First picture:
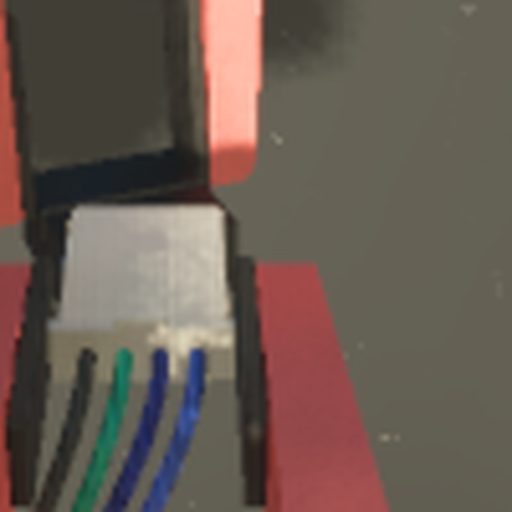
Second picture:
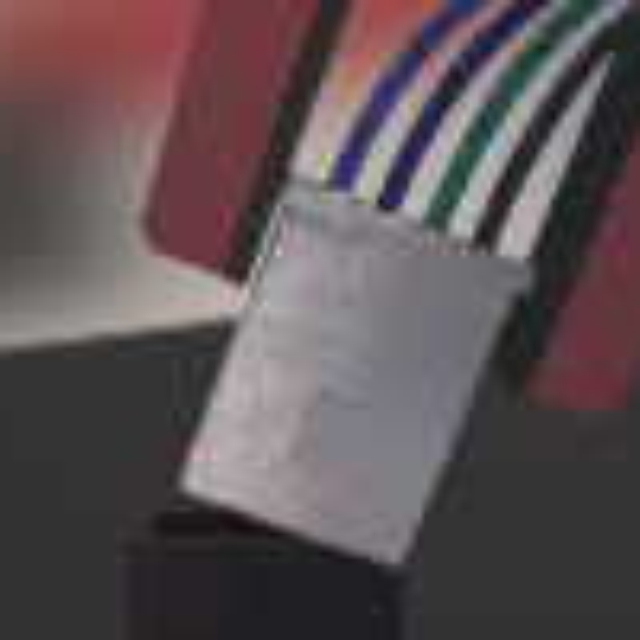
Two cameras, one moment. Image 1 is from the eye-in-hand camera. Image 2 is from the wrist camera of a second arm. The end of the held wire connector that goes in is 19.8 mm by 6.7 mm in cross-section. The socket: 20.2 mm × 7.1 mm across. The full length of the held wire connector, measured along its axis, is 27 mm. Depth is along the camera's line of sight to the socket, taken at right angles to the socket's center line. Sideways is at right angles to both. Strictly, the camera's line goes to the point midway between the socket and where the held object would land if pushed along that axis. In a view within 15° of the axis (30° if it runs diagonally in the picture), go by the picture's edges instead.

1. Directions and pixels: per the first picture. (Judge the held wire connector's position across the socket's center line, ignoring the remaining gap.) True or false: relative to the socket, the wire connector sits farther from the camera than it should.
False
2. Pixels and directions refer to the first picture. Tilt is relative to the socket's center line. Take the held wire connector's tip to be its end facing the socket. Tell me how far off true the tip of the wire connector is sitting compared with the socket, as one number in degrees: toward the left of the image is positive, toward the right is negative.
-19°
